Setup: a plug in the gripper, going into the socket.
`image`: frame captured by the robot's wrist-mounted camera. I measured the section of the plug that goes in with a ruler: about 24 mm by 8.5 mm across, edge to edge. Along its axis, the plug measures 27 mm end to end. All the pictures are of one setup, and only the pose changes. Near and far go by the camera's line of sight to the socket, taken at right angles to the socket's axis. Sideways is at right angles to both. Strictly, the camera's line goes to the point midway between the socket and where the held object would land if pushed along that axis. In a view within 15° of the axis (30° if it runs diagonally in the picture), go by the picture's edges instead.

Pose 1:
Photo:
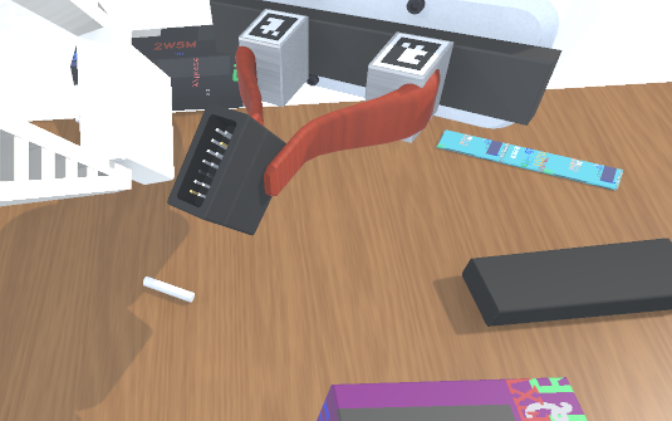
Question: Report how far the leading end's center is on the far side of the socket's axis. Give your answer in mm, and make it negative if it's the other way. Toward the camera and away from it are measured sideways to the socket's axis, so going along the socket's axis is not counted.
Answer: -2
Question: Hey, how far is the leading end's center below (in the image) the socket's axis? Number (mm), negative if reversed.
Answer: -1
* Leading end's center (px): (156, 132)
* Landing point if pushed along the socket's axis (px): (211, 160)

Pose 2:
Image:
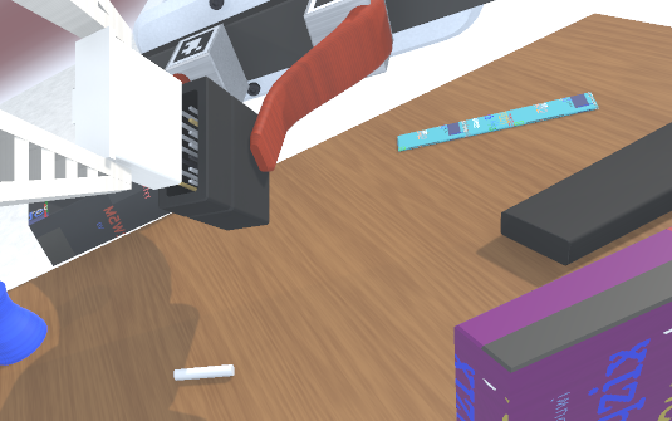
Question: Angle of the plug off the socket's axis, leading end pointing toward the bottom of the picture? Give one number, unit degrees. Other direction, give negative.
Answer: 0
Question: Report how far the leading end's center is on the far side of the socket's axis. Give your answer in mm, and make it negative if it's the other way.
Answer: 0
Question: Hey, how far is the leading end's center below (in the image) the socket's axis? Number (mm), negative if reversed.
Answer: 0
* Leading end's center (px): (167, 136)
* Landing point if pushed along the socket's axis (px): (181, 144)

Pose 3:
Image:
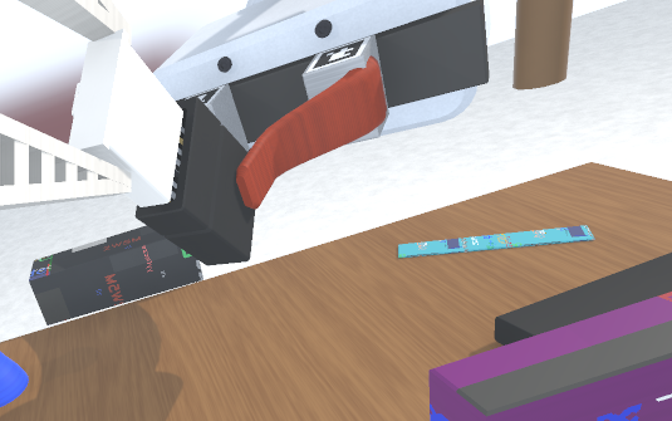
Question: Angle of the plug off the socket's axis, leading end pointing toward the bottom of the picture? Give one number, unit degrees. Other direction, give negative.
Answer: 4
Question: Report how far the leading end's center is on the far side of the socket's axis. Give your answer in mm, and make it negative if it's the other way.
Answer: -3
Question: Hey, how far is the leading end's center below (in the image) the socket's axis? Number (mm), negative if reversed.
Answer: 1
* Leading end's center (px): (161, 159)
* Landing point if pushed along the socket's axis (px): (169, 165)

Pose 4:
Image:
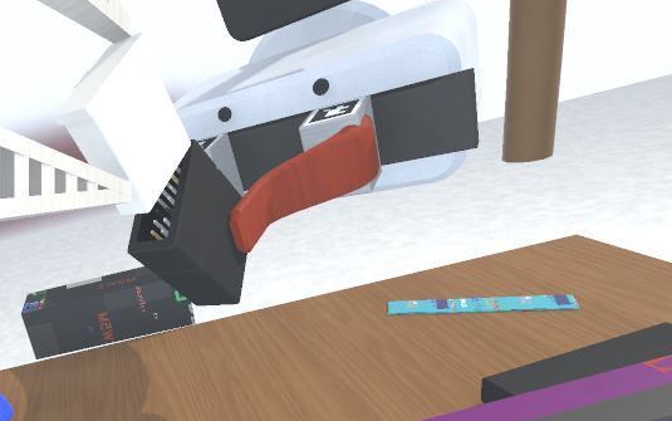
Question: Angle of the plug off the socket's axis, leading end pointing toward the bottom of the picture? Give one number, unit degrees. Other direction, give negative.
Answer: 14
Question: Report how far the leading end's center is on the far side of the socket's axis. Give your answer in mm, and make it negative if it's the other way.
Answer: -3
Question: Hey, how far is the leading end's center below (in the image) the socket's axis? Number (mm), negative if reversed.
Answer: -2
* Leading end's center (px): (157, 179)
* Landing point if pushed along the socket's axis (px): (173, 195)

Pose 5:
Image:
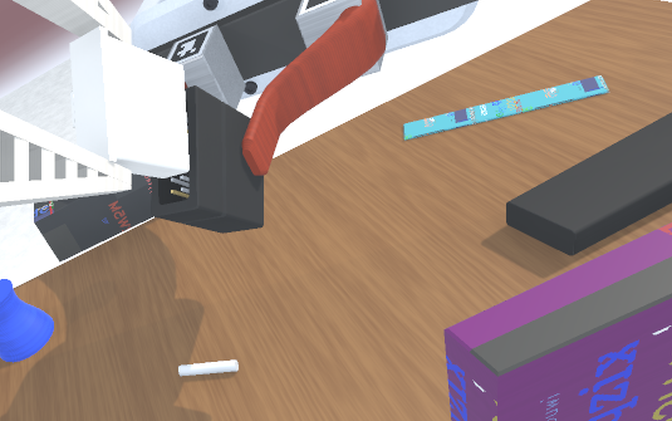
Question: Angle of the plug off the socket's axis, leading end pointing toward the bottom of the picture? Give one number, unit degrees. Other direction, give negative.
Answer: -6
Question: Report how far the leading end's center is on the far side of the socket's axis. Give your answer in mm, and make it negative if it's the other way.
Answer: -2
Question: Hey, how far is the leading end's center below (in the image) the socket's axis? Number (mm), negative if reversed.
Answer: -6
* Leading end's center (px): (172, 123)
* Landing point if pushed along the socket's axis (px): (188, 130)

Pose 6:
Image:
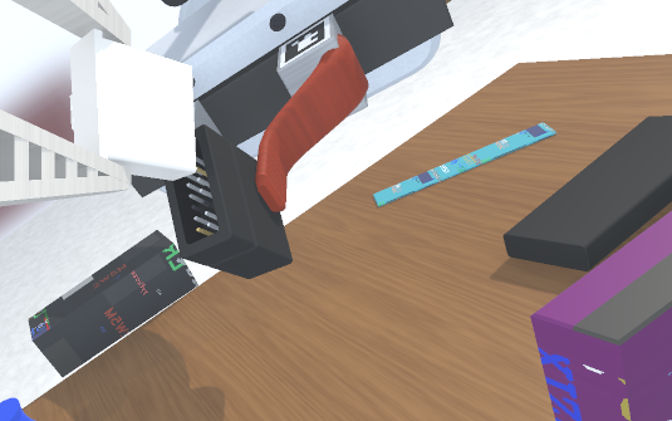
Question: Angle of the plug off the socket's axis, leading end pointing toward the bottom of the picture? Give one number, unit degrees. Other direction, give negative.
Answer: -13
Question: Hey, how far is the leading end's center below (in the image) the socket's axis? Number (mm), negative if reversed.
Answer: -12
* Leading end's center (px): (182, 125)
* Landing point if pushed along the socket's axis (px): (198, 135)

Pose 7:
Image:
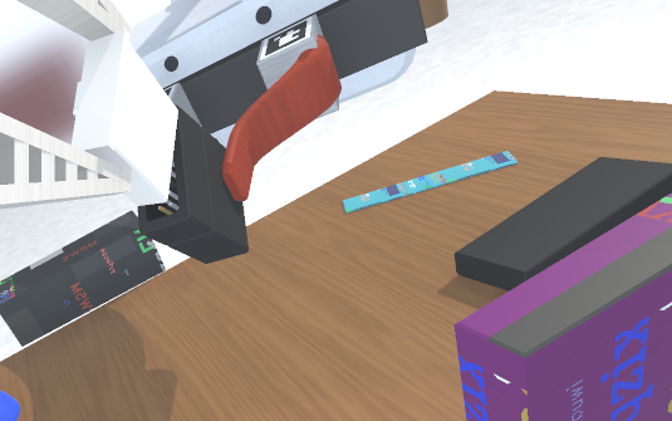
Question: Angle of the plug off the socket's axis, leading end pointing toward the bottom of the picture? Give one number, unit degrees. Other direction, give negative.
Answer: 9
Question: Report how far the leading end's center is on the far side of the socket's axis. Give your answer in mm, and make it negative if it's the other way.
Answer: -1
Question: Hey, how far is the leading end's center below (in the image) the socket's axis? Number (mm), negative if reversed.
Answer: -2
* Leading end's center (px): (157, 158)
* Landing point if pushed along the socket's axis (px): (165, 163)

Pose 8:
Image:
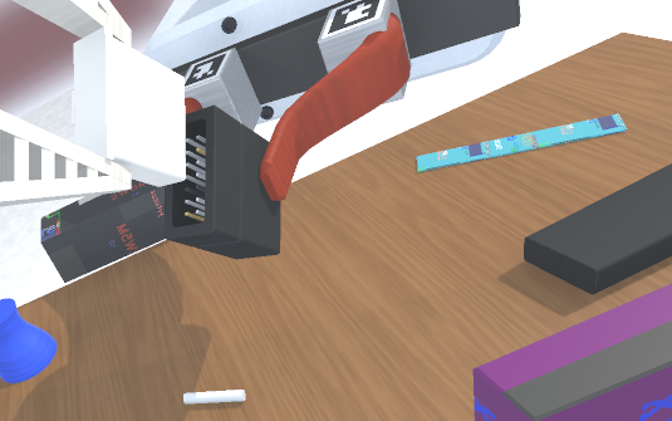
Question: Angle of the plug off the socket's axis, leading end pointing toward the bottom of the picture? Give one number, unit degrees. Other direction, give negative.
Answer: -3
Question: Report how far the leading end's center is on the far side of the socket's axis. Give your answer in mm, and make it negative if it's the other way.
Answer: 7
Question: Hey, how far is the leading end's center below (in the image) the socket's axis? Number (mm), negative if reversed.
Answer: -6
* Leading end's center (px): (171, 133)
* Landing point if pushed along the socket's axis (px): (181, 138)
